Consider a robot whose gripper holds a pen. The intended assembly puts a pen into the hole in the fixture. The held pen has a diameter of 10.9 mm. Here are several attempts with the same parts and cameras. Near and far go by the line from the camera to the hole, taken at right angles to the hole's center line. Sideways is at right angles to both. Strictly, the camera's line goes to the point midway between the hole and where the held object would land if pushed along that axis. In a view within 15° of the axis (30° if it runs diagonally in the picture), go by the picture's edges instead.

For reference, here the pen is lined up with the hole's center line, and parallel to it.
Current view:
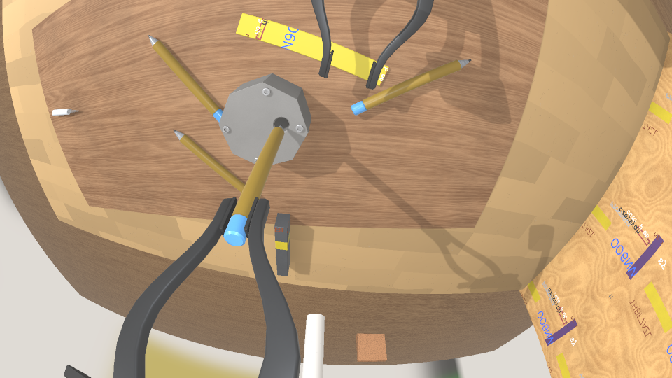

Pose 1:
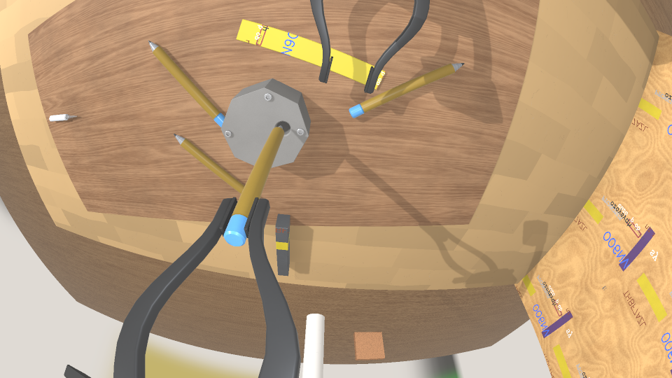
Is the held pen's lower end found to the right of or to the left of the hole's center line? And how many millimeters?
left, 2.4 mm
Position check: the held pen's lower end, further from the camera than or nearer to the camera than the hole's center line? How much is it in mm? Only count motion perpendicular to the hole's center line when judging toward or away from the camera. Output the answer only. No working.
nearer, 5.5 mm

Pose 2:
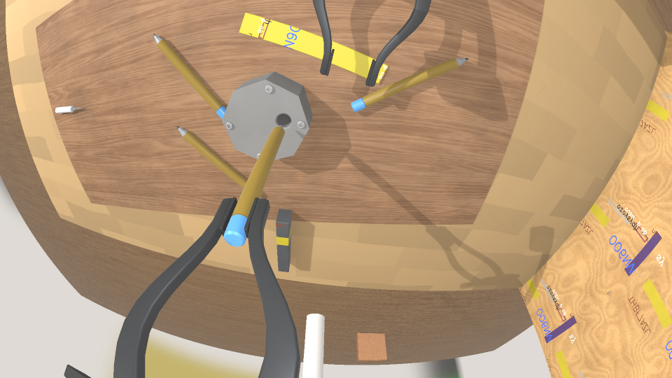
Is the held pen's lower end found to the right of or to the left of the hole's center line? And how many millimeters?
0.0 mm
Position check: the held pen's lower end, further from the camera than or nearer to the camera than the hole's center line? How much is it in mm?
nearer, 0.1 mm

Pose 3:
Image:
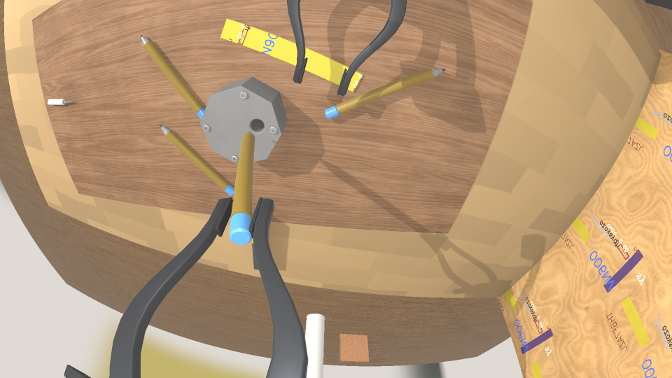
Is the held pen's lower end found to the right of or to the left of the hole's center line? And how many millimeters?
left, 2.9 mm
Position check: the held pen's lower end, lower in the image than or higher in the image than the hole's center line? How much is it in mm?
higher, 1.1 mm
